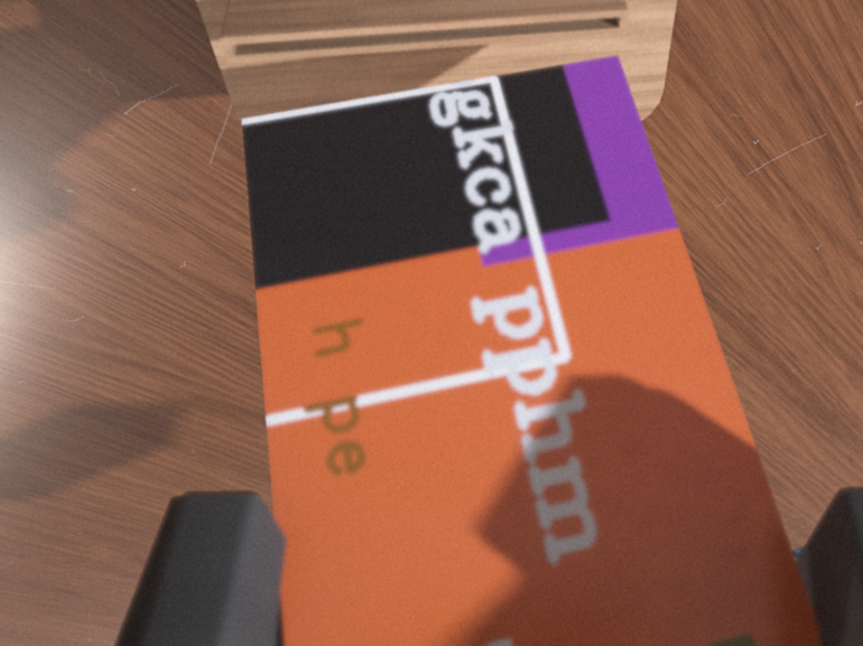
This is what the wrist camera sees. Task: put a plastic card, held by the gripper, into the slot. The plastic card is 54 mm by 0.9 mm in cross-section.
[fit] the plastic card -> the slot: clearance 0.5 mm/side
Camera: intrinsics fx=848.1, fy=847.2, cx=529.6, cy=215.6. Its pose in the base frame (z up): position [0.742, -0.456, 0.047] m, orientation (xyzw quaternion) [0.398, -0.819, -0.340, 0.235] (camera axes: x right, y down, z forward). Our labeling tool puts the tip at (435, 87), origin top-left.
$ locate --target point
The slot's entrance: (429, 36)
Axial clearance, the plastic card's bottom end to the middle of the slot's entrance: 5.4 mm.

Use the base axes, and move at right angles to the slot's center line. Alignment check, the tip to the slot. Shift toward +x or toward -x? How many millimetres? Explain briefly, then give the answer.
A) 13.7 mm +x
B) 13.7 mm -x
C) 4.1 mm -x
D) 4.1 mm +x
Move to the right ≈ -0.3 mm, along [-0.61, -0.80, 0.00]
Move further from the camera ≈ -4.9 mm, along [-0.80, 0.61, 0.00]
x: -0.3 × -0.61 + -4.9 × -0.8 = 4.1 mm
So: D

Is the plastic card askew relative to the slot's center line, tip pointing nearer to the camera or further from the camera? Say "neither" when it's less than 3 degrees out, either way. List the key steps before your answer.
If it were straight, the plastic card would be seen about 40° from end-on
It's seen about 53° from end-on
Its rear end leans 53 - 40 = 13° further from the camera, so its tip points nearer to the camera
So: nearer

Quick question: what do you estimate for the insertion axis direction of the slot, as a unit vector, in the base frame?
[0.00, 0.00, -1.00]

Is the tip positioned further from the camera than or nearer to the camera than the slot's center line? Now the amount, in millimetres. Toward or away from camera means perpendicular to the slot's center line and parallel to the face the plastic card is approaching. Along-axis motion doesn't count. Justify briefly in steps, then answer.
Tip at (435, 87), slot at (429, 36)
Gap along the axis ≈ 5.4 mm
Pushed straight in, it lands at (433, 63)
Its miss has a component of 27.4 px further from the camera
Scale that way ≈ 5.62 px/mm
Offset = 27.4 / 5.62 = 4.9 mm
So: further, 4.9 mm

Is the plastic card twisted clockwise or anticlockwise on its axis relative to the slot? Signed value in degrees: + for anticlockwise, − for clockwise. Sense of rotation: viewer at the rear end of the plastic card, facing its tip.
+1

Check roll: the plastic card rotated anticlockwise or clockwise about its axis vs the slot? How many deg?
anticlockwise, 1 degree

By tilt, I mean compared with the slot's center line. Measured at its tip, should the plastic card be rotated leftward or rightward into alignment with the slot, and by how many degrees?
Rightward, 7°

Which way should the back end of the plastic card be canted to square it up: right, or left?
It should be canted left.

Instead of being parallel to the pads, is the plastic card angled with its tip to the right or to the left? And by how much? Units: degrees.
left, 13 degrees

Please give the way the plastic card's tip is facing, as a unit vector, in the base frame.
[0.25, -0.04, -0.97]

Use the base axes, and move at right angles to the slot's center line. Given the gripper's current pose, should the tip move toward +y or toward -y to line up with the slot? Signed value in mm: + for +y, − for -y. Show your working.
Move to the right ≈ -0.3 mm, along [-0.61, -0.80, 0.00]
Move further from the camera ≈ -4.9 mm, along [-0.80, 0.61, 0.00]
y: -0.3 × -0.8 + -4.9 × 0.61 = -2.7 mm
So: -2.7

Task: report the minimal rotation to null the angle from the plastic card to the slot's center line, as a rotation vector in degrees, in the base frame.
[2, 14, 0]
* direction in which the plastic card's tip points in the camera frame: [-0.22, -0.86, 0.46]
